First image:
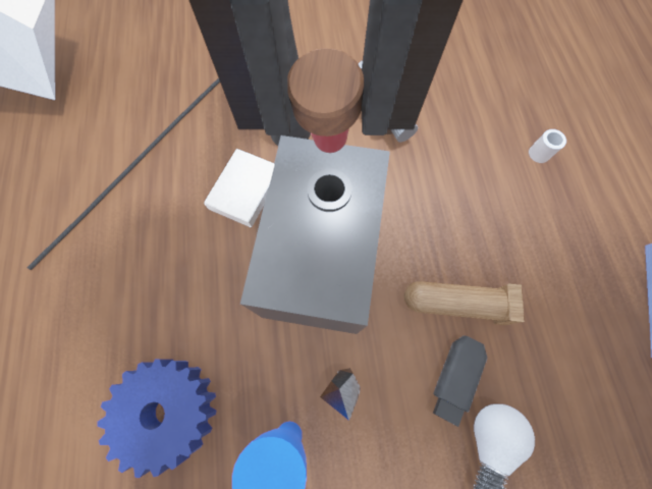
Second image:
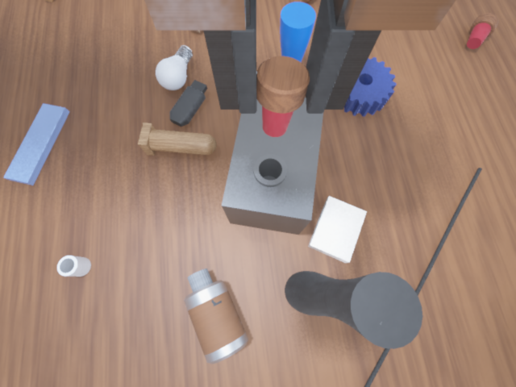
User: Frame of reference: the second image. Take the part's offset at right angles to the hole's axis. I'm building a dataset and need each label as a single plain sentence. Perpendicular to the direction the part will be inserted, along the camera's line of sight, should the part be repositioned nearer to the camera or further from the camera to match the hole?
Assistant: It should be repositioned nearer to the camera.

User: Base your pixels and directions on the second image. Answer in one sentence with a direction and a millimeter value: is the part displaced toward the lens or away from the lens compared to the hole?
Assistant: It is displaced 3 mm away from the lens.

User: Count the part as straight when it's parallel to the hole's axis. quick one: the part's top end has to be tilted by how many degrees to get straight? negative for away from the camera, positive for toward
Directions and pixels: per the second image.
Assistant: +8.8°

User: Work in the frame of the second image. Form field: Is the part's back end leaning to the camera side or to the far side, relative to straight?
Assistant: The back end leans 8.8° to the far side.

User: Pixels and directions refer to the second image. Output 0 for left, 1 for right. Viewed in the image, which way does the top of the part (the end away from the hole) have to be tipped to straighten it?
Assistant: 0

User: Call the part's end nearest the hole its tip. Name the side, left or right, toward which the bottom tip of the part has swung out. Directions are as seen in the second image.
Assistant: left

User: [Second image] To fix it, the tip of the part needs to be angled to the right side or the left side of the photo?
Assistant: It needs to be angled to the right side.
